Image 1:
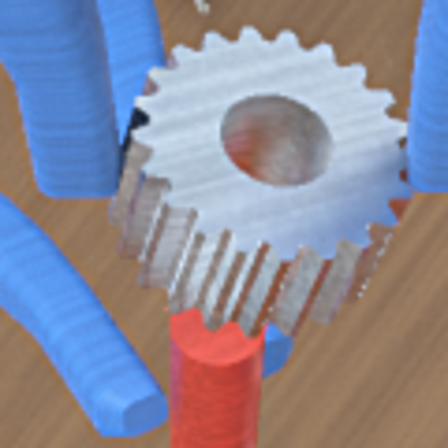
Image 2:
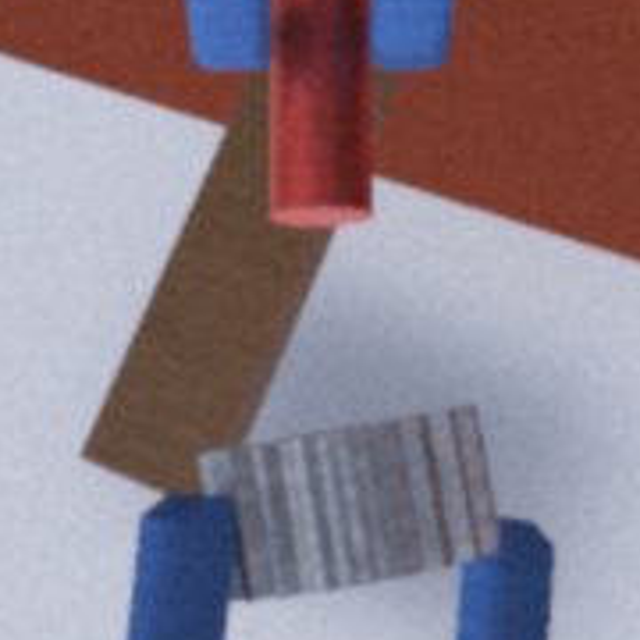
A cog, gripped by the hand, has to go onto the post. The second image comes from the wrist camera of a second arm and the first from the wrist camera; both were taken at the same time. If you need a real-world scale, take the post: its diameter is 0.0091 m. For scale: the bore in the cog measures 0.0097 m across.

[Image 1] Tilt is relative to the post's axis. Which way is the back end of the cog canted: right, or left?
It's canted right.
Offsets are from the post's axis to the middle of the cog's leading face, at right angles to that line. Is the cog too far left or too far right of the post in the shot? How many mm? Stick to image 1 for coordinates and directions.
Right, 1.9 mm
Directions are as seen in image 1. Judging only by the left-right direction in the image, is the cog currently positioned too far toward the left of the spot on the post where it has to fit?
No
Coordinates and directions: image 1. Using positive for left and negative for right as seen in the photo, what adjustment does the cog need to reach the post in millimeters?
+1.9 mm
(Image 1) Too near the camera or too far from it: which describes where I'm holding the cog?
Too near the camera.
